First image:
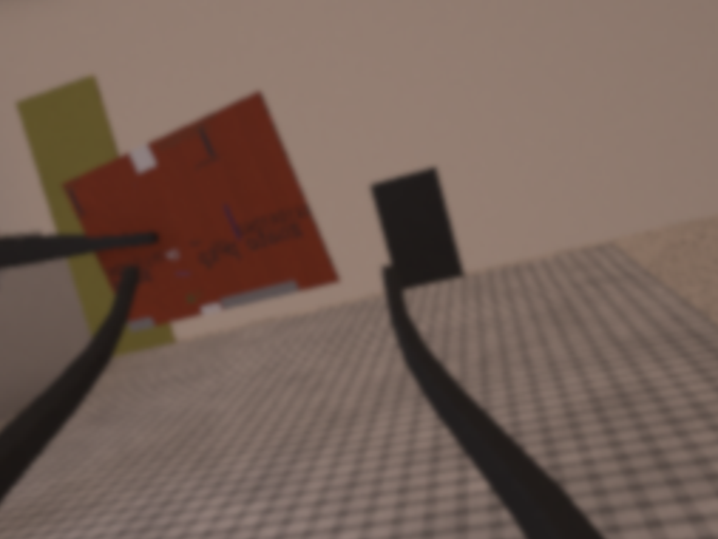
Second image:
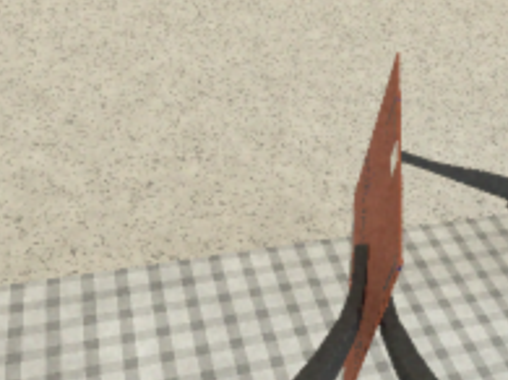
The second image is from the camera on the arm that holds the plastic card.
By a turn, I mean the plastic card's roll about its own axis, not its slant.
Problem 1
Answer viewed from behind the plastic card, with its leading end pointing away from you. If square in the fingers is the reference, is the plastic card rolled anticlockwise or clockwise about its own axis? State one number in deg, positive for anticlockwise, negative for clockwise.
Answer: -15.4
